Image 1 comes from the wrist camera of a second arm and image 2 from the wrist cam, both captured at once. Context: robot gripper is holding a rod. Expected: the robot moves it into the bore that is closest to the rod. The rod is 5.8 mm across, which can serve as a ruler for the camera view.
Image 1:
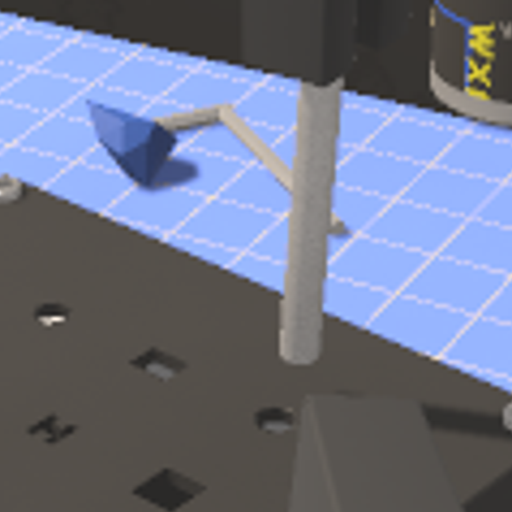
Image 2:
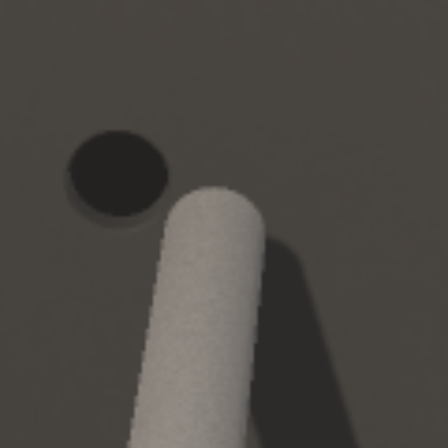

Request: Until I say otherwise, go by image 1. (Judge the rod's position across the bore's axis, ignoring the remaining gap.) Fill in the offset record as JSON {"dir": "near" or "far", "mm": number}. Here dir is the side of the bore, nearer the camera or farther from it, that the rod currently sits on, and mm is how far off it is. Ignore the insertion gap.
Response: {"dir": "far", "mm": 5}
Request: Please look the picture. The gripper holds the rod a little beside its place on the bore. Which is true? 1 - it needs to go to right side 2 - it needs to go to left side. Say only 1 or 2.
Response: 2
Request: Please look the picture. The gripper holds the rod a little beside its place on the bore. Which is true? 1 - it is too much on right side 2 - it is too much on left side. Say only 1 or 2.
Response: 1
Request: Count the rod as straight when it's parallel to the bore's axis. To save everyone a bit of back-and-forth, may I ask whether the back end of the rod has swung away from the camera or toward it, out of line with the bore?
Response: Toward
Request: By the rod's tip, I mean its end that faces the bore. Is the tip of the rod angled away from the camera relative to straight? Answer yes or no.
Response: yes
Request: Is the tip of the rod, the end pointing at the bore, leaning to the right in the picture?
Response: No
